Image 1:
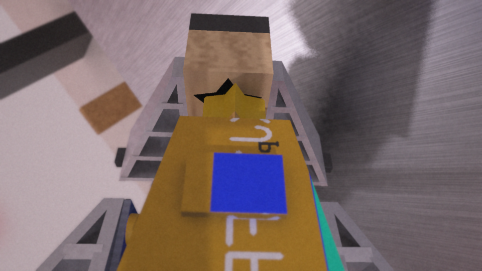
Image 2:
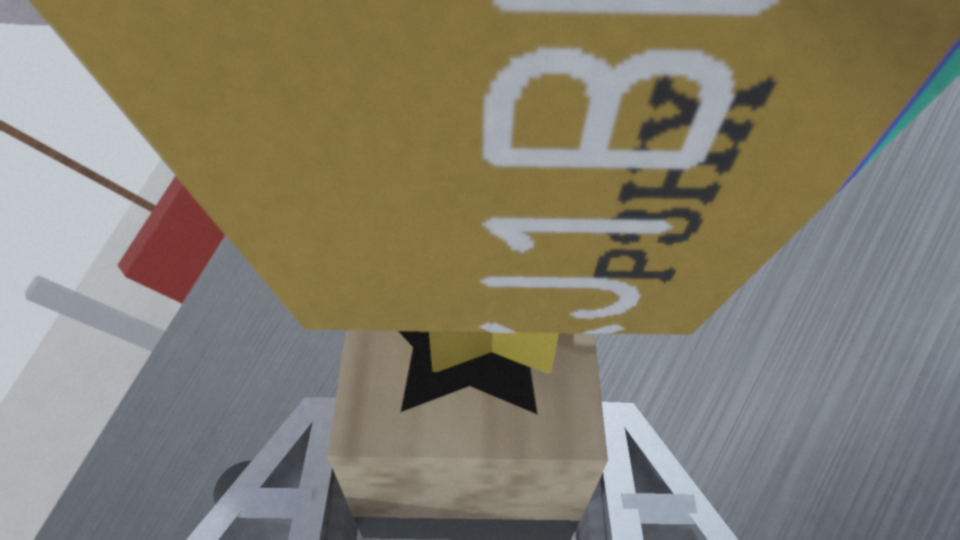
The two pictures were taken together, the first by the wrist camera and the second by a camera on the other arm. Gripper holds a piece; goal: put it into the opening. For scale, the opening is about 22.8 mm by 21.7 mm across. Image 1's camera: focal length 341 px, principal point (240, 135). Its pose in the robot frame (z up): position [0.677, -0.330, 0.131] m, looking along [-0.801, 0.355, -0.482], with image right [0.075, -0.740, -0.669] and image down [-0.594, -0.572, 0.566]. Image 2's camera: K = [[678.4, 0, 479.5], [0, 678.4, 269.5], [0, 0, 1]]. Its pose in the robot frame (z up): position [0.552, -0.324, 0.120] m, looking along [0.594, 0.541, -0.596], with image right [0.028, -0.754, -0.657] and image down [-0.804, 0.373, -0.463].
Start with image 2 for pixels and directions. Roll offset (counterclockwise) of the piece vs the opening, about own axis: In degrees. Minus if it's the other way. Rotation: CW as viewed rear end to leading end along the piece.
0
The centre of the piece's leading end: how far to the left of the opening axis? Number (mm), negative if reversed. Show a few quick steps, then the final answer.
Leading end at (491, 309), opening at (470, 332)
Gap along the axis ≈ 1.8 mm
Pushed straight in, it lands at (490, 318)
Its miss has a component of 19.7 px right
Scale that way ≈ 8.98 px/mm
Offset = 19.7 / 8.98 = 2.2 mm
So: -2.2
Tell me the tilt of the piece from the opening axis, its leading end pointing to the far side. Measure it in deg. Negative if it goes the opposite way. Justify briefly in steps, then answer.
Leading end at (491, 309)
30 mm back along its center line: (501, 83)
If it were straight, that would be at (505, 89)
The difference has a component of 5.6 px to the far side
At about 8.61 px/mm, that's 5.6 / 8.61 = 0.7 mm
Its rear end leans asin(0.7 / 30) = 1° that way, so its leading end points to the near side
So: -1
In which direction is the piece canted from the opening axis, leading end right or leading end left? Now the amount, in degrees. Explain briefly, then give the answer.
Leading end at (491, 309)
30 mm back along its center line: (501, 83)
If it were straight, that would be at (505, 89)
The difference has a component of 3.8 px left
At about 13.38 px/mm, that's 3.8 / 13.38 = 0.3 mm
Its rear end leans asin(0.3 / 30) = 1° that way, so its leading end points right
So: Right, 1°
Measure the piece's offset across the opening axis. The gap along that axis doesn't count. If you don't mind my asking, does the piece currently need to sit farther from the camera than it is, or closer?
closer
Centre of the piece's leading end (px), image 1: (234, 104)
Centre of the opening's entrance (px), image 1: (227, 103)
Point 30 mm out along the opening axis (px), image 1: (225, 182)
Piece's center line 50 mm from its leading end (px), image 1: (230, 256)
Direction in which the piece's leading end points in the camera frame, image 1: [0.00, -0.79, 0.61]
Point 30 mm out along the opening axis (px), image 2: (474, 124)
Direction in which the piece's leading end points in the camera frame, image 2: [-0.01, 0.61, 0.79]
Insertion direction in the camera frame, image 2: [-0.02, 0.59, 0.80]
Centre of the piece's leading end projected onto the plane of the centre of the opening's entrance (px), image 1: (234, 100)
